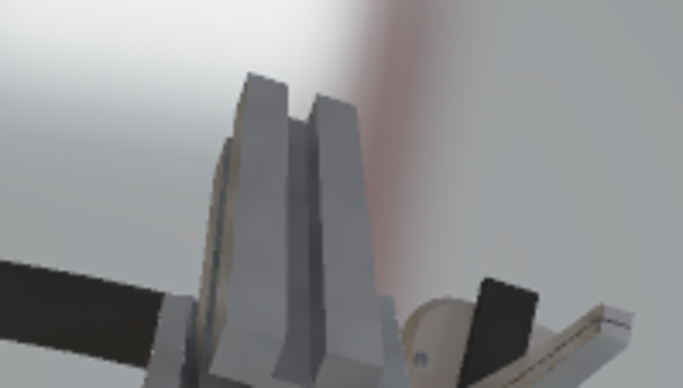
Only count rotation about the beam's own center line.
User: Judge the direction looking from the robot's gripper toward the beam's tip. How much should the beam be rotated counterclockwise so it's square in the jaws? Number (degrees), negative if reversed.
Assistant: 18.2
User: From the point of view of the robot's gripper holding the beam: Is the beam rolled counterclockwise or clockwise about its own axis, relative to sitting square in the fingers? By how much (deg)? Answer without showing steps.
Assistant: 18.2 degrees clockwise
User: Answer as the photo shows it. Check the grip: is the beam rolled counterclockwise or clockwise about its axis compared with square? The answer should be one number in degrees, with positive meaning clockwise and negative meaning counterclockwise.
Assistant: 18.2
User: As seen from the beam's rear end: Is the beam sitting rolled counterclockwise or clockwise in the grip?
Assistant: clockwise
